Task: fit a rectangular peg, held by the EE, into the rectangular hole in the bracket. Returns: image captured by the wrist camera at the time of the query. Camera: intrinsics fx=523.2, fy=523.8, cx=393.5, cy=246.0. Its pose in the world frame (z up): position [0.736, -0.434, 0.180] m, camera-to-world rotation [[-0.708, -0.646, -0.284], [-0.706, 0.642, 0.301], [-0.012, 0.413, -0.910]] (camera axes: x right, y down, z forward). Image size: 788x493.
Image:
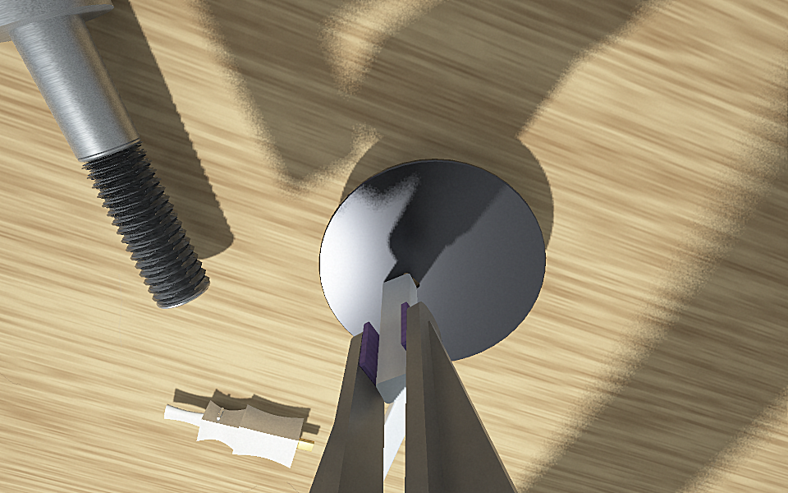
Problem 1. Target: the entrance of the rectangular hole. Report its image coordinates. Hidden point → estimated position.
(402, 287)
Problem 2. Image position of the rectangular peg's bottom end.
(399, 286)
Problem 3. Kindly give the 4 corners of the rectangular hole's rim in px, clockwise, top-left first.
(384, 290), (406, 271), (421, 285), (399, 303)
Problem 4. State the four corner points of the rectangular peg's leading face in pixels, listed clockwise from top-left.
(381, 283), (409, 272), (417, 289), (390, 299)
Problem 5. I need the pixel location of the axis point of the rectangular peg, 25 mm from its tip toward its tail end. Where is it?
(399, 326)
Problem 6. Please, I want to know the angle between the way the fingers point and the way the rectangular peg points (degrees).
0.0
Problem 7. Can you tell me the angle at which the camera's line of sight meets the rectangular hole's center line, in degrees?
28.9
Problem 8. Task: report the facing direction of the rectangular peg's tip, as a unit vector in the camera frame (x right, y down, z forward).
[0.01, -0.41, 0.91]
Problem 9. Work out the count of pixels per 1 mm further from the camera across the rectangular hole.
2.5
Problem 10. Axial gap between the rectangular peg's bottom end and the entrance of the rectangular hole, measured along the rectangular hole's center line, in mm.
0.9 mm
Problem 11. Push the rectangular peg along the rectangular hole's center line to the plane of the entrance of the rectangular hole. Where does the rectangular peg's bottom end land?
(399, 285)
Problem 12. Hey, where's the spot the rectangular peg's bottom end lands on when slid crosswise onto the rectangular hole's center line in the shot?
(402, 289)
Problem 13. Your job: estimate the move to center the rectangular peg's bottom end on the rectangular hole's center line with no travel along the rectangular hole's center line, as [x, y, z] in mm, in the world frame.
[-1.6, 0.0, 0.0]
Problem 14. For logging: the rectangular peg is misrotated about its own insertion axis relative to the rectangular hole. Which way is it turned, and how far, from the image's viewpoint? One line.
clockwise 20.8 degrees
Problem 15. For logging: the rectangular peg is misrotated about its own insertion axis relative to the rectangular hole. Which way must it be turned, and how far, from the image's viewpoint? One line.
counterclockwise 20.8 degrees
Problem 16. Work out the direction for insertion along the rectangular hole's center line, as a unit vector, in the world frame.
[0.00, 0.00, -1.00]
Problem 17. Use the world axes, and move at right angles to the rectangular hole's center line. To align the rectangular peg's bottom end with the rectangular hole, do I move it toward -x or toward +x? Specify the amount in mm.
1.6 mm -x
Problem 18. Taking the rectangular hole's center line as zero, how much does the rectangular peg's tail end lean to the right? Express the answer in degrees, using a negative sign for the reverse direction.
0.0
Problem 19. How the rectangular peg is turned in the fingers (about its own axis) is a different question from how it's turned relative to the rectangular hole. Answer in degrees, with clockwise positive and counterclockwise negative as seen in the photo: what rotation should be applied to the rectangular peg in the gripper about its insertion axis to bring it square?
-7.6°
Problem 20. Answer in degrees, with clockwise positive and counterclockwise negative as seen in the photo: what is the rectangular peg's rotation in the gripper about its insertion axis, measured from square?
+7.6°
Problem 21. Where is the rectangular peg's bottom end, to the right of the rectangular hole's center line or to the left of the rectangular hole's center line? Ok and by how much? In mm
1.1 mm left
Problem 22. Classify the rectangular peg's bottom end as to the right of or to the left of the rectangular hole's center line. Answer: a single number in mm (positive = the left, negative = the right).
1.1
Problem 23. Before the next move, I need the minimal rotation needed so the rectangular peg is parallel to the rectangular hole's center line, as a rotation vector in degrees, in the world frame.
[0, 0, 0]
